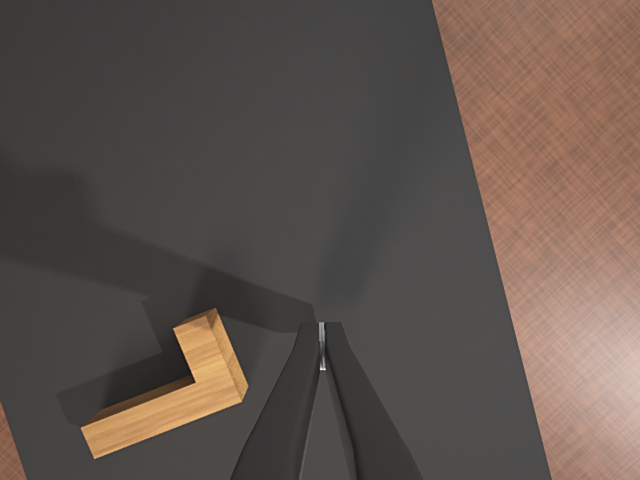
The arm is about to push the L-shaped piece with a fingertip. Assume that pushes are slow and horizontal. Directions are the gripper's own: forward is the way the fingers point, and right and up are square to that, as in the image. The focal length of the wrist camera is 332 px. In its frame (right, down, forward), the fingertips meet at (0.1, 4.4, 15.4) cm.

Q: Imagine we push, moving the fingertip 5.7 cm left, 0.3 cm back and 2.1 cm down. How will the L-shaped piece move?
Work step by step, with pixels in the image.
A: The push goes from (321, 335) to (200, 382).
In the image, it goes mostly left.
The center of mass is at (178, 389).
The push's line passes through the center of mass.
Pushing left, through the center of mass, slides it with almost no turn.
Answer: It slides along with almost no turn.

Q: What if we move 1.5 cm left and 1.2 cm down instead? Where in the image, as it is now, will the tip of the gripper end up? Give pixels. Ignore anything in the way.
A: (290, 359)

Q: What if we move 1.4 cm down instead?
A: (322, 363)
